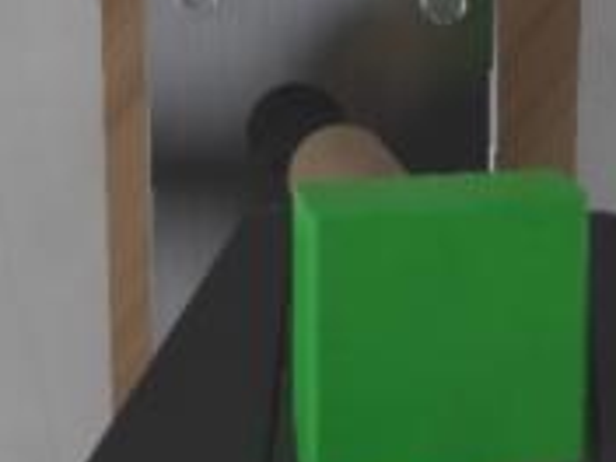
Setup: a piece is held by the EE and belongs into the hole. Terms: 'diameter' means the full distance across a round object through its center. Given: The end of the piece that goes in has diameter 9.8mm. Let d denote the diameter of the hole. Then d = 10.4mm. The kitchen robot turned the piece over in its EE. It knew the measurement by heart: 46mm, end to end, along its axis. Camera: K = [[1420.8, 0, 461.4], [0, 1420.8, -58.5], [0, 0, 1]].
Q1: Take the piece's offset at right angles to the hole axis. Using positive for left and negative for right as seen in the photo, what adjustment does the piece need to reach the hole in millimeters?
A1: +5.3 mm

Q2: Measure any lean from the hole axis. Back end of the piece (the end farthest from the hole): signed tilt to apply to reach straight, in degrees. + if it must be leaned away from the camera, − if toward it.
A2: 10°

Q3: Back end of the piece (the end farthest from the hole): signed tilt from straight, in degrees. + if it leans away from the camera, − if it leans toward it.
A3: -10°

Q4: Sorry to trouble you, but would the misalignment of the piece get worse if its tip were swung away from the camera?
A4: Yes

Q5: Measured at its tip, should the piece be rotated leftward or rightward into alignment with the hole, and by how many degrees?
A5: Rightward, 12°

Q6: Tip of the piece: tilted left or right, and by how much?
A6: Left by 12°

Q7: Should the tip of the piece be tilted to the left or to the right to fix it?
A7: The tip should be tilted to the right.
